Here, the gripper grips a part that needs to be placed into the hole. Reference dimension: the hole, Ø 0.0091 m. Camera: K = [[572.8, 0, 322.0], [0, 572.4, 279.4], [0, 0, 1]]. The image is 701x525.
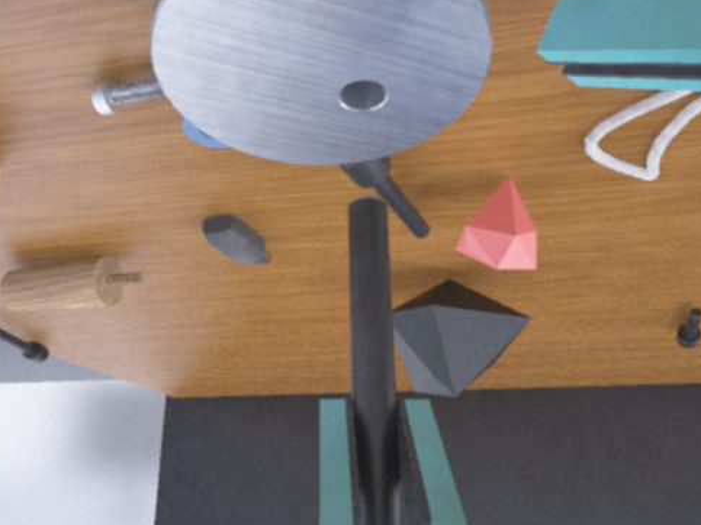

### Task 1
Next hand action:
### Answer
It's lined up and straight, so guide it straight in.
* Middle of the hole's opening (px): (362, 96)
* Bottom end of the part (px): (367, 202)
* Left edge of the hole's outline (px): (339, 97)
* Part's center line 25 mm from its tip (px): (371, 335)
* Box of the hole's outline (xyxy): [339, 81, 386, 111]
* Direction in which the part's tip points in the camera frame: [0.00, -0.94, 0.34]
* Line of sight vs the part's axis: 63 deg
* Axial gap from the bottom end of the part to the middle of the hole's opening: 23 mm
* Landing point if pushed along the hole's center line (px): (364, 97)
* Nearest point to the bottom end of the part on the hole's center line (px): (365, 201)
